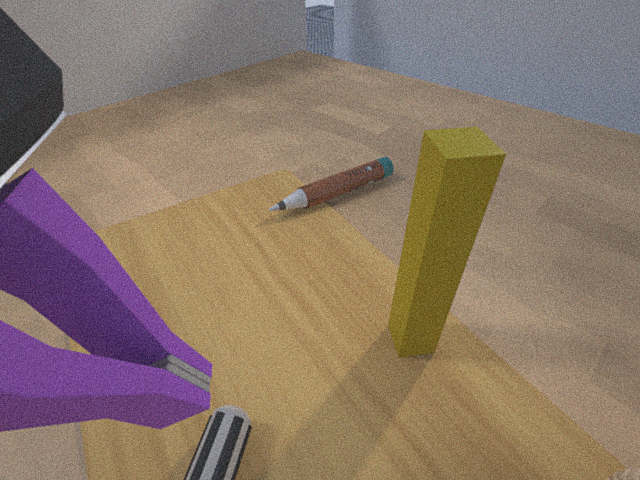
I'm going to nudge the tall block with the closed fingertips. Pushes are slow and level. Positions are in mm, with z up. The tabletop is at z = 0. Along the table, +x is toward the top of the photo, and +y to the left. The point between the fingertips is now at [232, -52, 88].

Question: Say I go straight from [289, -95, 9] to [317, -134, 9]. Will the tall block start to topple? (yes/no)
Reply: no
